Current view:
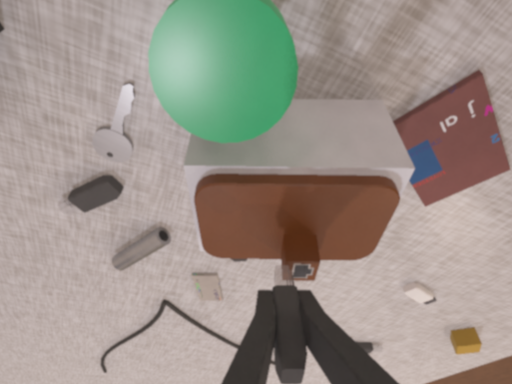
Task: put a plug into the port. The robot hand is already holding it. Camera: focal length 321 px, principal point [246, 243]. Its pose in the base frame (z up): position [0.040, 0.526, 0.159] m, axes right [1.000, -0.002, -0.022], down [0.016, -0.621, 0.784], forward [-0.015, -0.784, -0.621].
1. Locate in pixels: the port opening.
[300, 271]
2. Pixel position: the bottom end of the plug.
[281, 272]
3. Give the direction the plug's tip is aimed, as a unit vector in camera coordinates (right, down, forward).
[0.00, -0.67, 0.74]
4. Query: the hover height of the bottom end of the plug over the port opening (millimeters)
3.0
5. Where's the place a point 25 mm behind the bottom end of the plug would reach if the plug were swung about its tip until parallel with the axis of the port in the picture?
[283, 318]
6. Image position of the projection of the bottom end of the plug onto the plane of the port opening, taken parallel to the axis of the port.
[280, 268]
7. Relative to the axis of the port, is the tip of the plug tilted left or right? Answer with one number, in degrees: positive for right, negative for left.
-3
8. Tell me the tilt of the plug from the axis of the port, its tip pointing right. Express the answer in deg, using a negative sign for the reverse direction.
-3
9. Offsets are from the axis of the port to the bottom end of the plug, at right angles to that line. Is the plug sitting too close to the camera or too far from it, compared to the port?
Too close
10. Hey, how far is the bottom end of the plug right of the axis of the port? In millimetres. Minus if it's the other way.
-10.0
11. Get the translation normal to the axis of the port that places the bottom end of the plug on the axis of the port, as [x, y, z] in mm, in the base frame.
[10.5, -2.7, 0.0]
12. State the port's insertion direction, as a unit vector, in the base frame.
[0.00, 0.00, -1.00]
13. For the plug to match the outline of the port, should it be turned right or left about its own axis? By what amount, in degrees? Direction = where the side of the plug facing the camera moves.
0°
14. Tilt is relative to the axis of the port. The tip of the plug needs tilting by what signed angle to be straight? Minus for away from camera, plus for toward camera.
+9°
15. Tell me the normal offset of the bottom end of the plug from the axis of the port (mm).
10.8
